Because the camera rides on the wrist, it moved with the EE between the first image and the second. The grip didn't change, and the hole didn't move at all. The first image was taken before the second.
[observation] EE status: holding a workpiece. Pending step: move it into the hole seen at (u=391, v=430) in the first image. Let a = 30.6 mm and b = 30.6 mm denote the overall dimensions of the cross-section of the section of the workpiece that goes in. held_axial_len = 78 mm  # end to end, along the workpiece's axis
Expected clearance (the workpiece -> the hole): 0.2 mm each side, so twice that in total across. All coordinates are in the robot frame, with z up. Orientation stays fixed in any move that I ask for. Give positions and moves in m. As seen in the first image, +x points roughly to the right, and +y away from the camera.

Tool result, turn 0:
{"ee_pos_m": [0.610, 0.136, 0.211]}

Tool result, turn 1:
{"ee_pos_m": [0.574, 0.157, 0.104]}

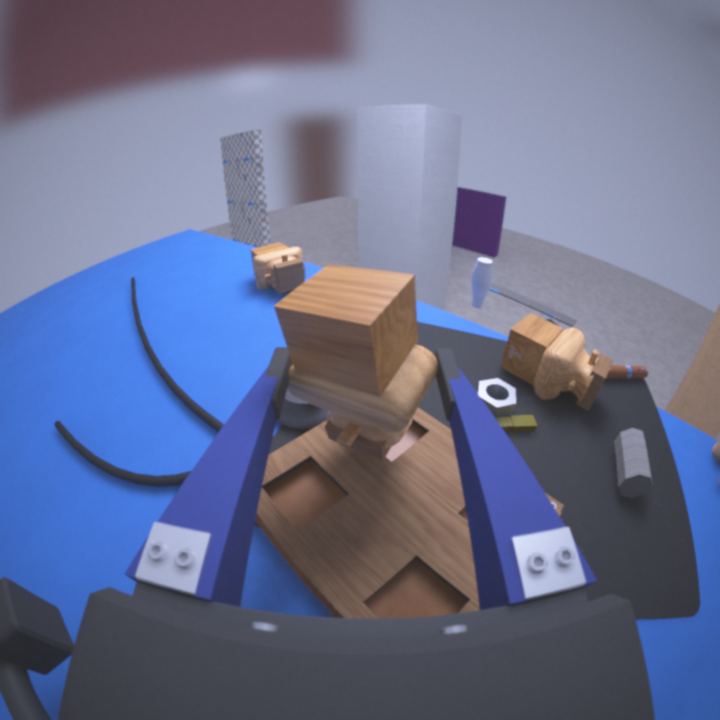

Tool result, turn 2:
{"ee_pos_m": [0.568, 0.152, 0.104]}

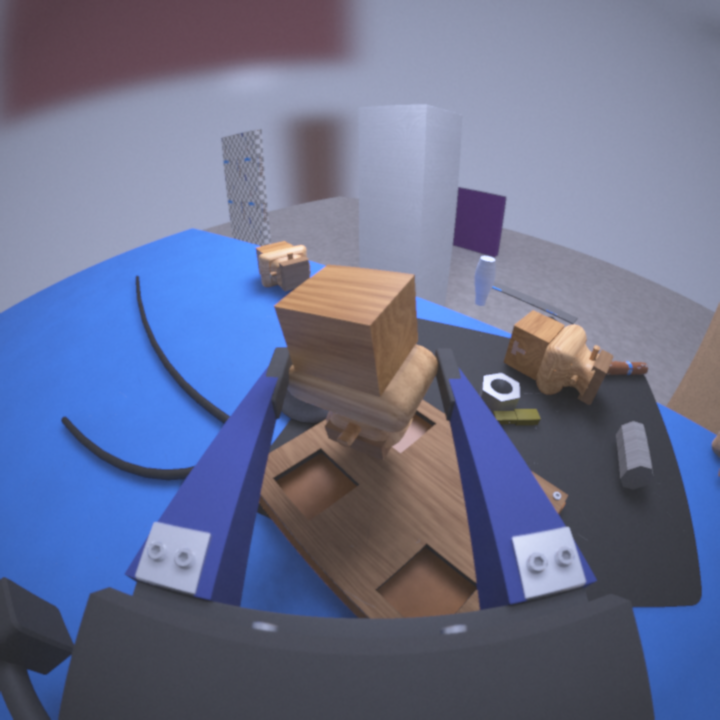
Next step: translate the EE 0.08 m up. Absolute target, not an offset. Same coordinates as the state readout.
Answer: [0.568, 0.152, 0.184]
